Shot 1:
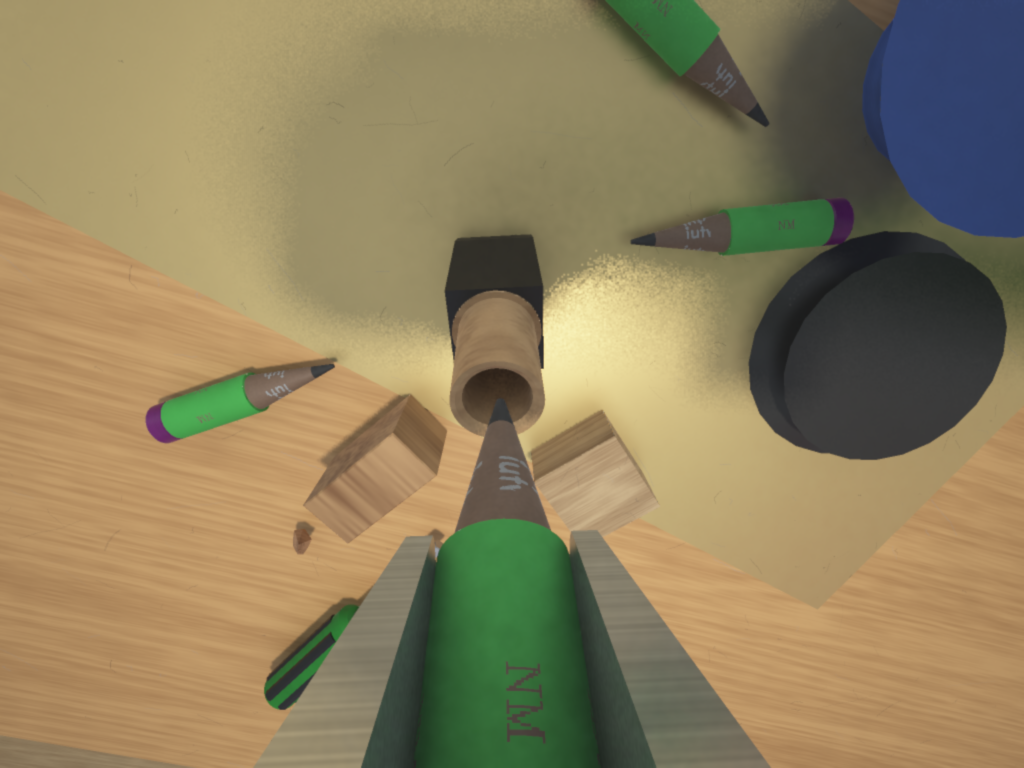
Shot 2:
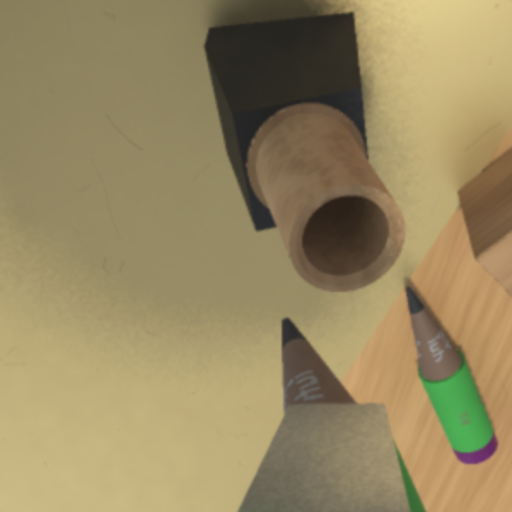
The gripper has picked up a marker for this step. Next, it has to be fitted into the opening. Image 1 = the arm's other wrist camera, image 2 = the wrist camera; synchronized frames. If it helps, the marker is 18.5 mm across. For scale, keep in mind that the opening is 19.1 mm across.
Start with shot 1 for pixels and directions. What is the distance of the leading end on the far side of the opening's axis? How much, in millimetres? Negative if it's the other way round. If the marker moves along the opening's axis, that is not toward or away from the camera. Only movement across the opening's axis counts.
-18.5
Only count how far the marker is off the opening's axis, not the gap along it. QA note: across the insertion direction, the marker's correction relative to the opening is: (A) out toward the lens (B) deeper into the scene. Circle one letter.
B
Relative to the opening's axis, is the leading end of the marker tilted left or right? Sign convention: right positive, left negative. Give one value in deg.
0
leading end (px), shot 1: [500, 402]
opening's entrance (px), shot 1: [497, 401]
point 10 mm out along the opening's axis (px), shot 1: [497, 425]
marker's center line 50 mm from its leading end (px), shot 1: [505, 655]
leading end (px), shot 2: [286, 321]
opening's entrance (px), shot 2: [348, 240]
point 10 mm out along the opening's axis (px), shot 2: [360, 264]
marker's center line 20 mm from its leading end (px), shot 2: [310, 388]
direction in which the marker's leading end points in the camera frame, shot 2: [-0.28, -0.63, 0.73]
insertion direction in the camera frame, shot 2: [-0.28, -0.63, 0.73]
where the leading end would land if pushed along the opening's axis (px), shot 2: [261, 253]
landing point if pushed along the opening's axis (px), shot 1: [499, 340]
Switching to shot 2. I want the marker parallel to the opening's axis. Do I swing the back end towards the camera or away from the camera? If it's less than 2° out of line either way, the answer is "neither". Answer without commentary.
neither
